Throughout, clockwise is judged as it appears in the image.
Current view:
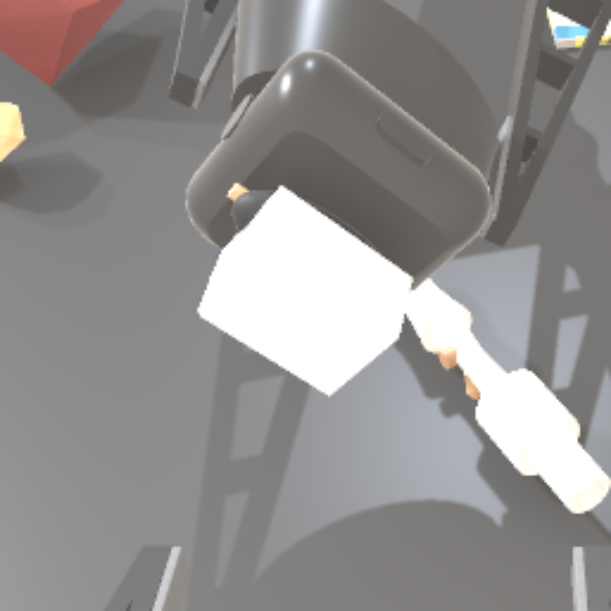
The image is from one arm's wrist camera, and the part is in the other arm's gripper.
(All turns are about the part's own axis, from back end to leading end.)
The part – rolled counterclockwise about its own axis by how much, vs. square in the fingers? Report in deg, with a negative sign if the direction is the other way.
-15

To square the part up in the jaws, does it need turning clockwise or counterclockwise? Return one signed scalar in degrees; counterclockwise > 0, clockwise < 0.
15

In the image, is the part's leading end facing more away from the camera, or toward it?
toward
